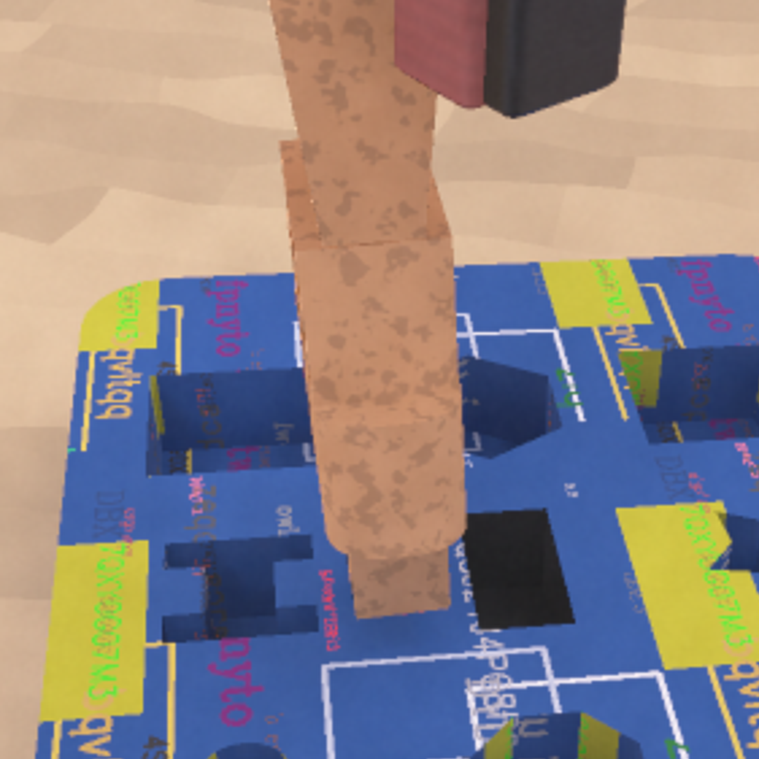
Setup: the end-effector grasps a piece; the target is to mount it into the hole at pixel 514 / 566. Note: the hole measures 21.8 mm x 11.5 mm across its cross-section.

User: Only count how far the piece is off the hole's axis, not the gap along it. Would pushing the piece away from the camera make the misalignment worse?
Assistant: No
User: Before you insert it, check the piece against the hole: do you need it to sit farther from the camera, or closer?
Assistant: Farther
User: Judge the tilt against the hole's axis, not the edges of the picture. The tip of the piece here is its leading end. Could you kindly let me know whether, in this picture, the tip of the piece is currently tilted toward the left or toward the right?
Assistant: The tip is tilted toward the right.
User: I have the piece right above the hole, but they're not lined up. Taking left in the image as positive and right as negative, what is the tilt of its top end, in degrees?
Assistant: 2°
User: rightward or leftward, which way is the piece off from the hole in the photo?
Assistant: leftward
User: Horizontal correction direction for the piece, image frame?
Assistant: right
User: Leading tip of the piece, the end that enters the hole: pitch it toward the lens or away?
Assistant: Away
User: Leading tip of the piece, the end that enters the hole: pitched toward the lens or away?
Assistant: Toward the lens
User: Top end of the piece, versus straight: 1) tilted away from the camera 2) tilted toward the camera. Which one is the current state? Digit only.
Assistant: 1
